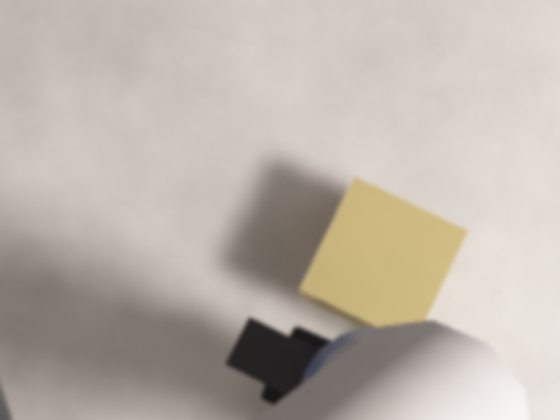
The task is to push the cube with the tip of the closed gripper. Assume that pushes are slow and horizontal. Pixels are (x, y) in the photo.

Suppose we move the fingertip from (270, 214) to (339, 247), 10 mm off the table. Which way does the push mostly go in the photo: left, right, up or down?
right

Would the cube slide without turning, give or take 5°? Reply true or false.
true
